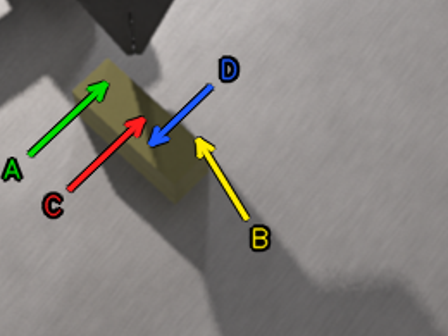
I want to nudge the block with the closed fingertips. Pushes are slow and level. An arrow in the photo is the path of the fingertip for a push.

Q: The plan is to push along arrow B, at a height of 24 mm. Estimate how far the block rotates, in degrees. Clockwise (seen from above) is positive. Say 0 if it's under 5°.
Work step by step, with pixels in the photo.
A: The push goes from (246, 217) to (198, 140).
In the photo, it goes mostly up.
The center of mass is at (141, 132). Projected to the push's height, it's at (141, 124).
The push's line passes right of the center of mass.
Pushing up, right of the center of mass, turns it counterclockwise.
Answer: -13
